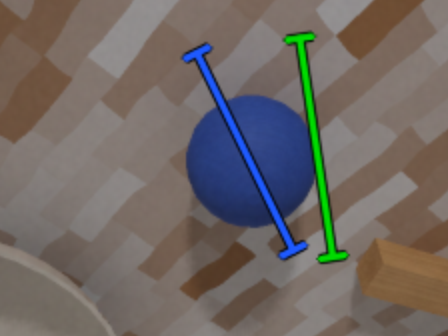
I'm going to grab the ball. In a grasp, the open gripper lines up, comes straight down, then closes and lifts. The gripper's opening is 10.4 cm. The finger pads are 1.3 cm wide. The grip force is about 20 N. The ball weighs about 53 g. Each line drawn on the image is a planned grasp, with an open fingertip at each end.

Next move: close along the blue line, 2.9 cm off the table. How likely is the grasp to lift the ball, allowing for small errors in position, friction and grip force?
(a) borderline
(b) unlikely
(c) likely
c
